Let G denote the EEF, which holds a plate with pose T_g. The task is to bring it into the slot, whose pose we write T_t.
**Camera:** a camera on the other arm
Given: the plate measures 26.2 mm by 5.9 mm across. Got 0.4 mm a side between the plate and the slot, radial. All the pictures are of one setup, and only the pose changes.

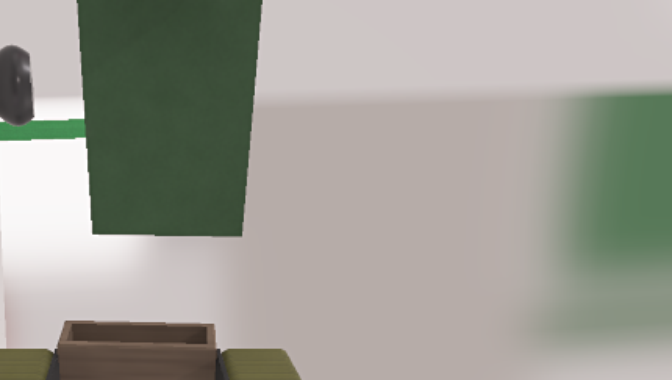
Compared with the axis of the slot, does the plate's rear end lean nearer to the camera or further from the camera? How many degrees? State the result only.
5 deg nearer

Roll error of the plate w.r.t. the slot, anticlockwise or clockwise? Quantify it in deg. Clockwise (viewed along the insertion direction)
0 deg

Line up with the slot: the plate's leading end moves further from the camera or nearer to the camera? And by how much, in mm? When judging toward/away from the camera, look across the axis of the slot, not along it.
0.1 mm further
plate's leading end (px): x=167, y=228
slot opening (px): x=137, y=333
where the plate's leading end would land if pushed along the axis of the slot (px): x=165, y=333

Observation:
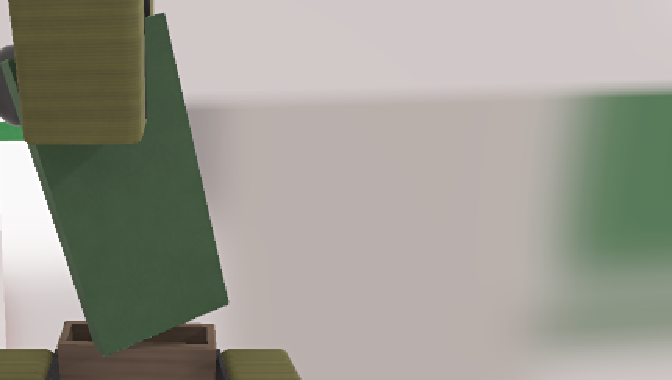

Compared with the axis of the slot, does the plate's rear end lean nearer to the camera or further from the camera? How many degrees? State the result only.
5 deg further

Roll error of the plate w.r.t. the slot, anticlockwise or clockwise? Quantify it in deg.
27 deg anticlockwise

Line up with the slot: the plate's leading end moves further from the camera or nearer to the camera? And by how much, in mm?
2.6 mm further
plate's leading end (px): x=162, y=325
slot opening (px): x=137, y=333
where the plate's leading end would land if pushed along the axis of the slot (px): x=162, y=340

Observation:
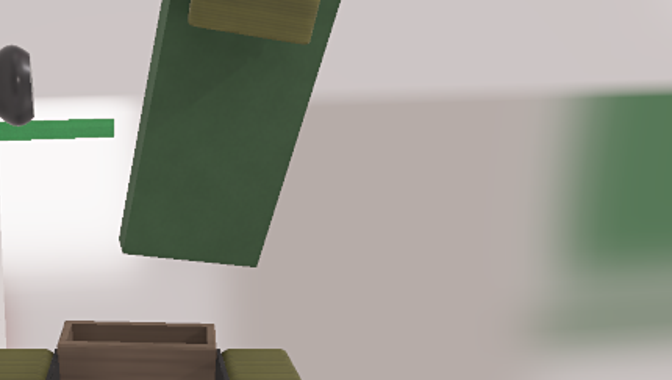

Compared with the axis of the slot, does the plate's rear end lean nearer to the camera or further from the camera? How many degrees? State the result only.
1 deg nearer

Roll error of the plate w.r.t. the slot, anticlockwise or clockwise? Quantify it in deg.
13 deg anticlockwise

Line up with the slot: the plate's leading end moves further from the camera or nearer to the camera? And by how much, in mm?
5.1 mm nearer
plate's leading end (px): x=187, y=254
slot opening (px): x=137, y=333
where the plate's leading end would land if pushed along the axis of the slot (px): x=185, y=321

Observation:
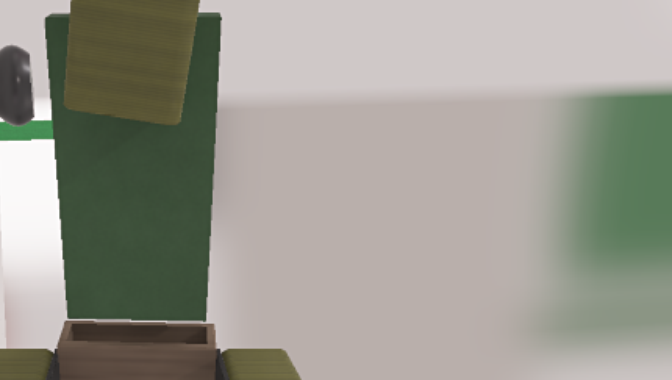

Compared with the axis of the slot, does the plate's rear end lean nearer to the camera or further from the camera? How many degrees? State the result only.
0 deg

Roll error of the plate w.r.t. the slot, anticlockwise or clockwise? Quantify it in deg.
0 deg

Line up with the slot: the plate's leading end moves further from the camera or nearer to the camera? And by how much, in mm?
0.0 mm
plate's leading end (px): x=137, y=313
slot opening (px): x=137, y=333
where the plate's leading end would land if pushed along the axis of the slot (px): x=137, y=333

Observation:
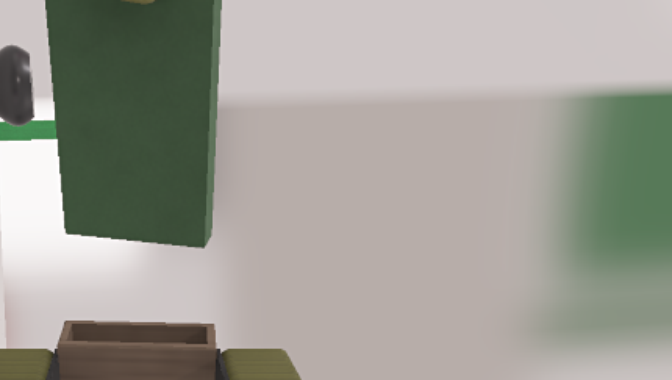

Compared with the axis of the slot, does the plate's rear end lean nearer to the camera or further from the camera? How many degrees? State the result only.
0 deg

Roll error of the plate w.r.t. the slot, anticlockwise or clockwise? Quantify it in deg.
14 deg clockwise

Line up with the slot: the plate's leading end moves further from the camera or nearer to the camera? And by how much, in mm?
1.9 mm nearer
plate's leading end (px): x=137, y=235
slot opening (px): x=137, y=333
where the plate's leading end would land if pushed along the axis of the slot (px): x=138, y=328

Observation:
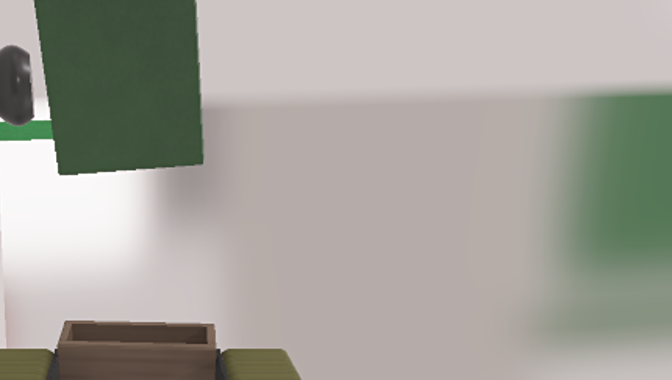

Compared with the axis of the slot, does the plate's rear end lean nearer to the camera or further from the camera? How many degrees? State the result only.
8 deg further

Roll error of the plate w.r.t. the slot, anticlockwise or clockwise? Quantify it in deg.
3 deg clockwise

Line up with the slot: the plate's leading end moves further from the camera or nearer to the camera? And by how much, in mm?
8.7 mm nearer
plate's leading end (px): x=131, y=168
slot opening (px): x=137, y=333
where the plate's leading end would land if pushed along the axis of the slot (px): x=134, y=312

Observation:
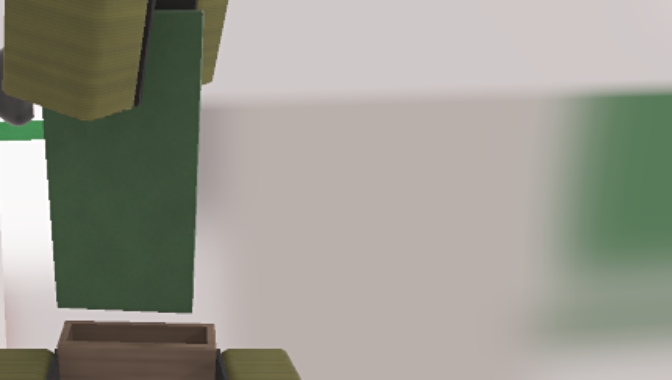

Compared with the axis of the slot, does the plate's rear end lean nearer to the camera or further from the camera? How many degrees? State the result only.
2 deg further

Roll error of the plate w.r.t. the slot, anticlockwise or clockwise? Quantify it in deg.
3 deg clockwise

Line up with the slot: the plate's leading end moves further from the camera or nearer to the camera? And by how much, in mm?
3.6 mm nearer
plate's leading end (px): x=125, y=304
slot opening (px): x=137, y=333
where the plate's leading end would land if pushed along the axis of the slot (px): x=126, y=324

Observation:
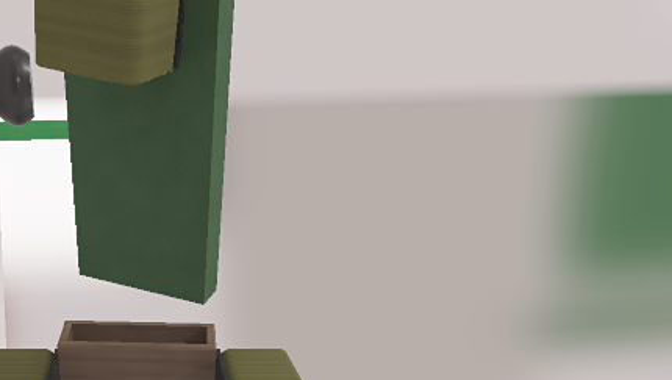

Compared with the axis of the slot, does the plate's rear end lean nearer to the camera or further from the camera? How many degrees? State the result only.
3 deg nearer

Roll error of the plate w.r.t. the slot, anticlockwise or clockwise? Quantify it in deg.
24 deg clockwise

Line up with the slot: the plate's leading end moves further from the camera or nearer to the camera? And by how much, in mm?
1.8 mm nearer
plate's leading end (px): x=146, y=282
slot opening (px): x=137, y=333
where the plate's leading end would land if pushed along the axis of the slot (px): x=146, y=328
